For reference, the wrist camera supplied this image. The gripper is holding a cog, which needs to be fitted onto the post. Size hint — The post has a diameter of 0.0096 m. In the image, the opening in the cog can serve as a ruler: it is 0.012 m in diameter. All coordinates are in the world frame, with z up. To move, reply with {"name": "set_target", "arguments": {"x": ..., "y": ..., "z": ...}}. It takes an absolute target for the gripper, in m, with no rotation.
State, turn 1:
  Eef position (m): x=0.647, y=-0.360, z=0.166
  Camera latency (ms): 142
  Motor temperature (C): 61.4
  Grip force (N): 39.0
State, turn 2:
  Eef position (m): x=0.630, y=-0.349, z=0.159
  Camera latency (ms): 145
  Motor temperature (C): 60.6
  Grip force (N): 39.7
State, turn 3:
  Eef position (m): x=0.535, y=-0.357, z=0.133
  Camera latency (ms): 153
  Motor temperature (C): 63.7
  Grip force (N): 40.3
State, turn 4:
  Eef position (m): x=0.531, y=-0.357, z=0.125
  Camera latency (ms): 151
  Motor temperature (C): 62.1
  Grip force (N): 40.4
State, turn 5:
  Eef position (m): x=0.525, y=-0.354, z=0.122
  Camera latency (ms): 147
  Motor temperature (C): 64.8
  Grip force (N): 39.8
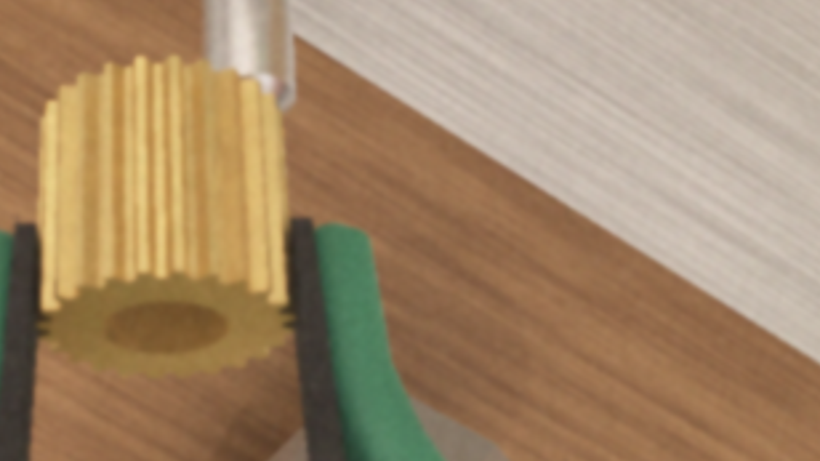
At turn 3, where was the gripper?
x=0.535, y=-0.357, z=0.133
